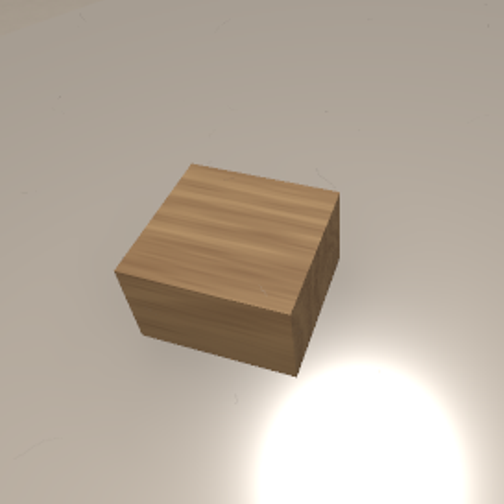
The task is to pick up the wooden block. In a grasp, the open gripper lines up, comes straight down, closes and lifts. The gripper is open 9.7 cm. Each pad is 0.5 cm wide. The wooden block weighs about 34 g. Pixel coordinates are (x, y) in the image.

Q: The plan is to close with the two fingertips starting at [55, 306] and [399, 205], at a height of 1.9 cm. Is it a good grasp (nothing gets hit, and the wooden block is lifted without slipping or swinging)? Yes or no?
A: Yes
